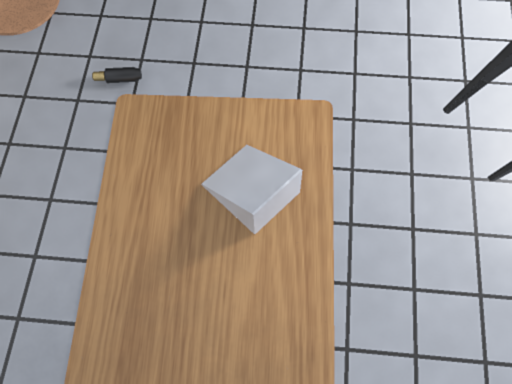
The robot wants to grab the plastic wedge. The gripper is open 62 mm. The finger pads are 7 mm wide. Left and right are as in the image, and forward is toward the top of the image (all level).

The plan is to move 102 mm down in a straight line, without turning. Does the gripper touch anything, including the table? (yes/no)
yes
